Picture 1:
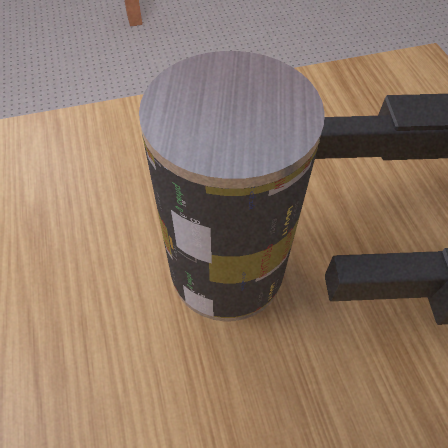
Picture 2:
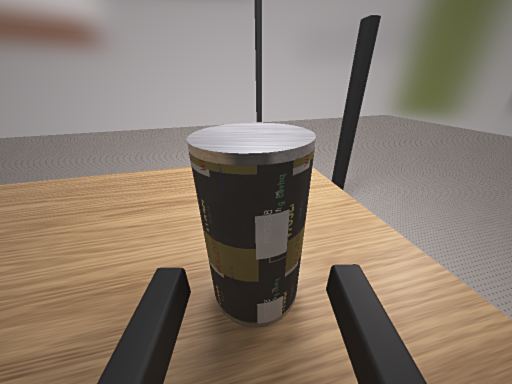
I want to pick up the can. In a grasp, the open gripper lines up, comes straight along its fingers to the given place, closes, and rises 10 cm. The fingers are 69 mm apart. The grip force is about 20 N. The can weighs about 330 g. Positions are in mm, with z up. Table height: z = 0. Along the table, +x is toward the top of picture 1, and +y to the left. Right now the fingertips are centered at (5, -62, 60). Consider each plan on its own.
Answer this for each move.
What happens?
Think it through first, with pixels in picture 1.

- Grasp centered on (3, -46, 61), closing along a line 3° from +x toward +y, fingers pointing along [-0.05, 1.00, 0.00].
Open fingertips: (272, 150) and (290, 268)
Their height above the table: 61 mm
Way in: clear.
The fingers overlap it by 8 mm from their tips.
They meet a corner or a slope.
That's too steep for friction to hold.
Answer: It slips out as the fingers close.

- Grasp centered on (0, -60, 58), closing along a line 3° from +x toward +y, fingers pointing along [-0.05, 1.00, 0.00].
Open fingertips: (300, 158) and (323, 277)
Their height above the table: 58 mm
Way in: clear.
Between the pads: nothing. They close 6 mm short of it.
Answer: The fingers miss it, and close on air.
